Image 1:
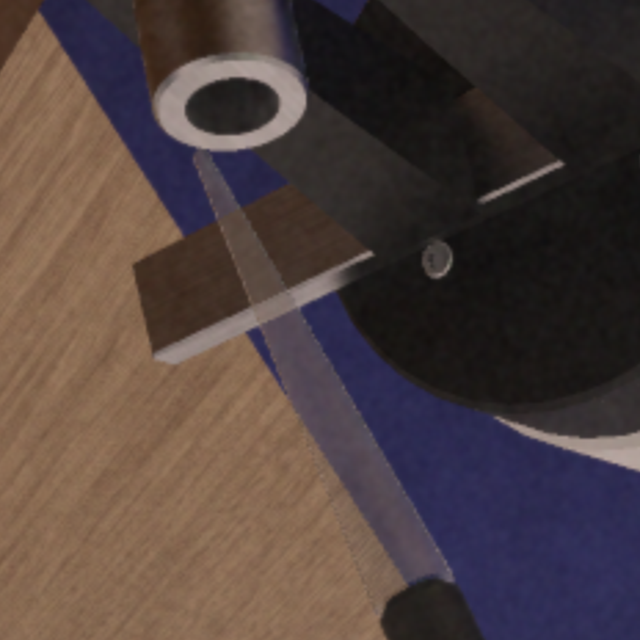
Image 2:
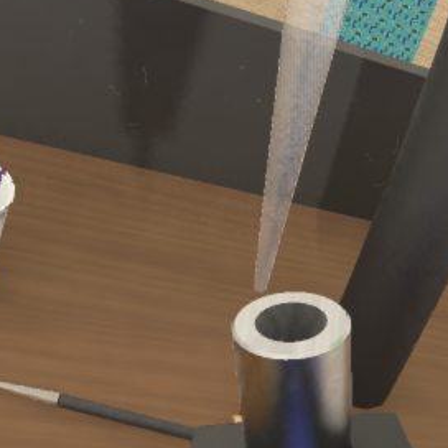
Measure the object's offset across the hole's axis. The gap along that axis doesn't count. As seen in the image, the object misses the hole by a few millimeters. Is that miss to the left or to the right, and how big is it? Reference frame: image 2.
To the left, 3.3 mm
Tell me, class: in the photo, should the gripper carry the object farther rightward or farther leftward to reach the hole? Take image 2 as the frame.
It should carry it farther rightward.
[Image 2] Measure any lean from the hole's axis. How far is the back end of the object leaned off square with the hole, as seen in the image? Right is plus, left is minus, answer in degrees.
14°
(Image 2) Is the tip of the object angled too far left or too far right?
Too far left
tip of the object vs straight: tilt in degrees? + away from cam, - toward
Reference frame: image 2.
+4°
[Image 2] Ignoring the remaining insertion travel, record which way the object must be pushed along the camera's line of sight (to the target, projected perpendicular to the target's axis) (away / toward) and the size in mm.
Toward, 1.6 mm
